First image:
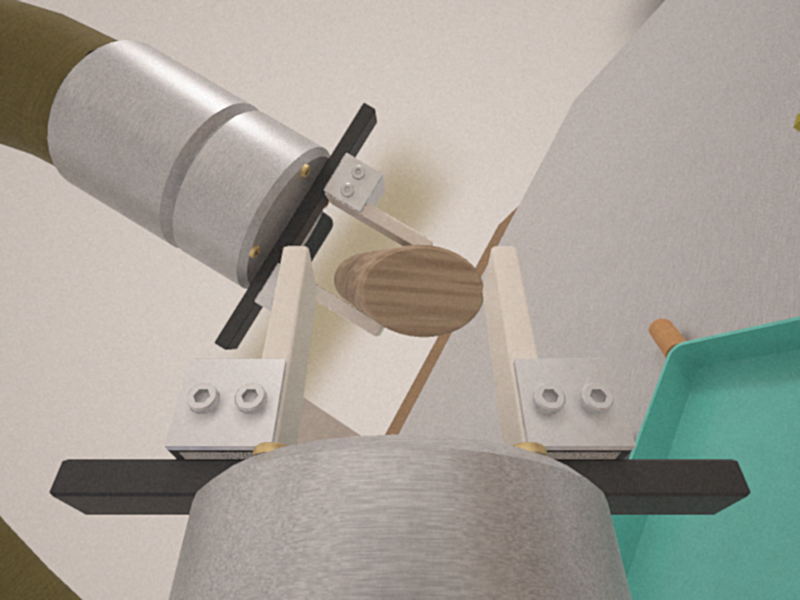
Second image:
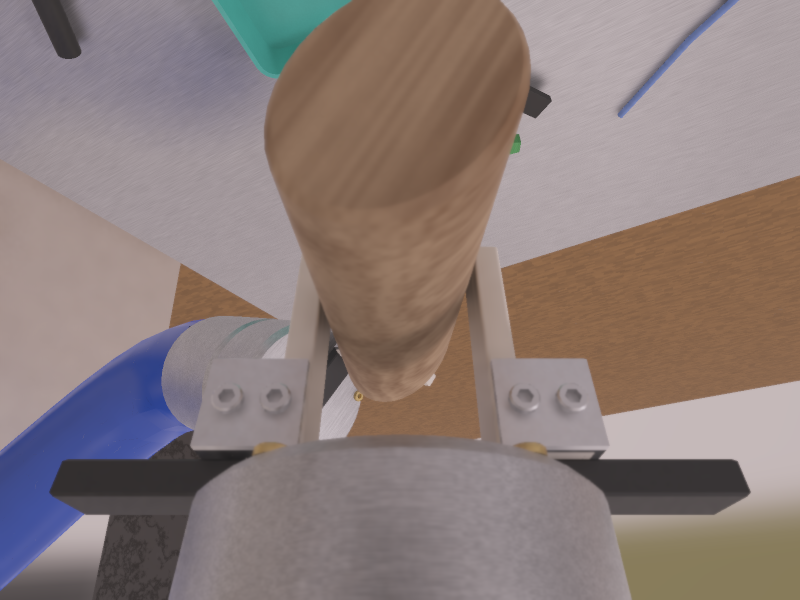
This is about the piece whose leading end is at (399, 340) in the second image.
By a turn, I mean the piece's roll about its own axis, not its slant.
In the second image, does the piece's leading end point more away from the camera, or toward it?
away
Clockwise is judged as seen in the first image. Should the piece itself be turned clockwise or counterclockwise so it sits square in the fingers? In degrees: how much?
28° clockwise
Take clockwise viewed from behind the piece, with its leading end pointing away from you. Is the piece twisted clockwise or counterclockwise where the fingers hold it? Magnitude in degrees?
28° clockwise
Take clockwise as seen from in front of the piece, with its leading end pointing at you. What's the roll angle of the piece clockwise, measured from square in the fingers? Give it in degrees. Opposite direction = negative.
-28
